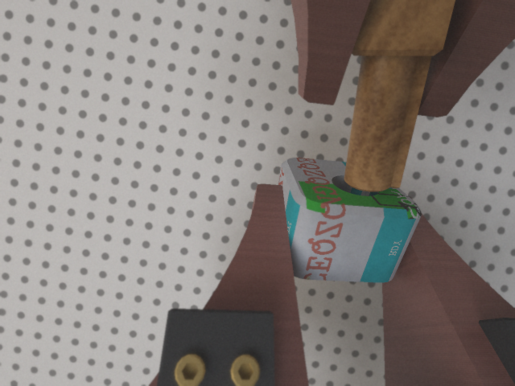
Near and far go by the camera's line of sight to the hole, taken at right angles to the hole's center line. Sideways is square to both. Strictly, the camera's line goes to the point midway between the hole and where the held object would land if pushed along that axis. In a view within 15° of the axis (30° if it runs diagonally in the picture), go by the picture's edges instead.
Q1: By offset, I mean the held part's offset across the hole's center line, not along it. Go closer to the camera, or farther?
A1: Closer.
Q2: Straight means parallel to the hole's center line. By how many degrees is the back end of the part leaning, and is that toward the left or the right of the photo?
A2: 7°, toward the left.
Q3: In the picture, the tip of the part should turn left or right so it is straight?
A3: left
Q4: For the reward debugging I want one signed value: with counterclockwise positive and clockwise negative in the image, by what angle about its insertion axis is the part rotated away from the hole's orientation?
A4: -24°
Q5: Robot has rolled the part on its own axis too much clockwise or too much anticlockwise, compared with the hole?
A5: clockwise
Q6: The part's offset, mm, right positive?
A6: 2.6 mm
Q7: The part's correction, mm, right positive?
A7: -2.6 mm
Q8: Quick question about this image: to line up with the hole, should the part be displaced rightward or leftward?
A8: It should be displaced leftward.
